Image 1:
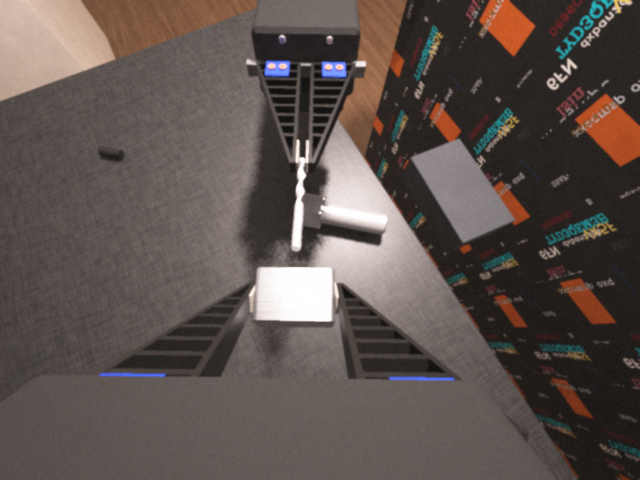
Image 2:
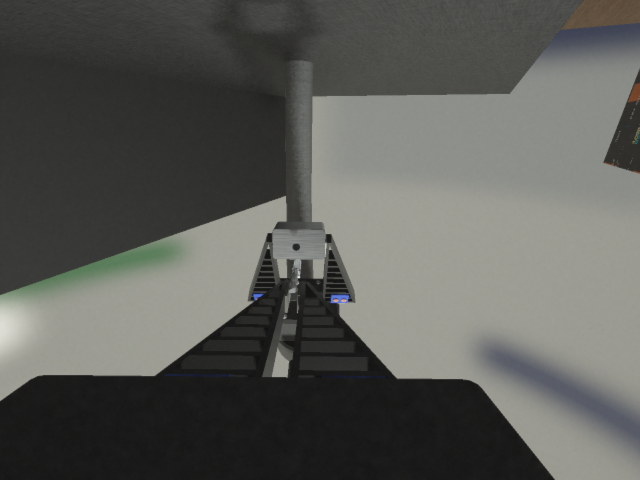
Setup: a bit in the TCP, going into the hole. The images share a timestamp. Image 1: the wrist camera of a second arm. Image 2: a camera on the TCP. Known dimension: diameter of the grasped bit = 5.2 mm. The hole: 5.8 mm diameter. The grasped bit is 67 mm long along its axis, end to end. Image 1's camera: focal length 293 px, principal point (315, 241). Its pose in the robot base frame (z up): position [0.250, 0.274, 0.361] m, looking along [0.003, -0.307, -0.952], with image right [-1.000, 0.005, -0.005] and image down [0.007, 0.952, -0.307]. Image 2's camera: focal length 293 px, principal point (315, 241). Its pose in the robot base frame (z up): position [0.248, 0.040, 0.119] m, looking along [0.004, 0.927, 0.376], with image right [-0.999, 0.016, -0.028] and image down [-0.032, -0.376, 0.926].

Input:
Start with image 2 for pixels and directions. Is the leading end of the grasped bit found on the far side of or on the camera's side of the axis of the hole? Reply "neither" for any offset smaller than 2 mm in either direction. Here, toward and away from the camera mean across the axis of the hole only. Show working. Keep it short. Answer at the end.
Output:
Image 2: leading end at (297, 262), hole at (296, 247)
Image 1: leading end at (295, 249), hole at (292, 273)
Let g be the gap along the axis, d the offset away from image 2's camera, and s the offset to the right in image 2
s ≈ 3.0 mm
In image 2 it looks 10.6 mm out along the axis: 0.3 g + 0.95 d - 0.02 s = 10.6
In image 1 it looks 12.6 mm out along the axis: 0.95 g + 0.29 d + 0.07 s = 12.6
Solving: g = 10.6 mm, d = 7.9 mm
Answer: far side
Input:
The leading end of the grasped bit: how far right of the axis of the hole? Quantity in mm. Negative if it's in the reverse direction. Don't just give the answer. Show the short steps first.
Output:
Leading end at (297, 262), hole at (296, 247)
Gap along the axis ≈ 10.6 mm
Pushed straight in, it lands at (298, 257)
Its miss has a component of 4.0 px right
Scale that way ≈ 1.32 px/mm
Offset = 4.0 / 1.32 = 3.0 mm
Answer: 3.0
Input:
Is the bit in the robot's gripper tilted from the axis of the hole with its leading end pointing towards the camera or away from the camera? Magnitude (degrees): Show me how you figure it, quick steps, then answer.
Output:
If it were straight, the bit would be seen about 20° from end-on
It's seen about 12° from end-on
Its tail end leans 20 - 12 = 8° towards the camera, so its leading end points away from the camera
Answer: away, 8°
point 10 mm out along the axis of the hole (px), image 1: (293, 255)
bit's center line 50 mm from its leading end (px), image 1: (301, 178)
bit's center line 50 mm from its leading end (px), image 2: (294, 281)
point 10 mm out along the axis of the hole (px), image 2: (295, 251)
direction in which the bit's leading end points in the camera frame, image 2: [-0.03, -0.14, 0.99]
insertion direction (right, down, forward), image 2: [0.00, -0.28, 0.96]
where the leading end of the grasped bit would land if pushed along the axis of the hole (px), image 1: (295, 268)
